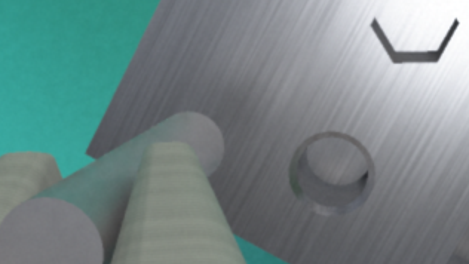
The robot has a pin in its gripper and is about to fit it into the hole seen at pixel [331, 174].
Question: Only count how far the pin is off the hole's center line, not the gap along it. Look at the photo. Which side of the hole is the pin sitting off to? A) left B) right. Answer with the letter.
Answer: A
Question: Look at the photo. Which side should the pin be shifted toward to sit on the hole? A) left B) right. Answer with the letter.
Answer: B
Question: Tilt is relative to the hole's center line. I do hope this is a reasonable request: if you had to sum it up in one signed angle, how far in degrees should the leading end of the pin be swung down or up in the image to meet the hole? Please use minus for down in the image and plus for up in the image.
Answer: +2°
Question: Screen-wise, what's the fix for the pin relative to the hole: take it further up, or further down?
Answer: Take it further down on the screen.
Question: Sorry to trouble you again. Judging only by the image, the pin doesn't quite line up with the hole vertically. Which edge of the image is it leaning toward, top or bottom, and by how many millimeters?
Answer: Top, 4.6 mm
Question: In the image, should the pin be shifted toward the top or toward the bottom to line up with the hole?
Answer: Toward the bottom
